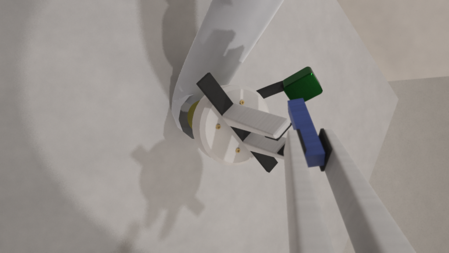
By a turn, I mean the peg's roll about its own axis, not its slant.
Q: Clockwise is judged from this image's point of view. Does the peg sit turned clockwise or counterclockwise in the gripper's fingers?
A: Counterclockwise
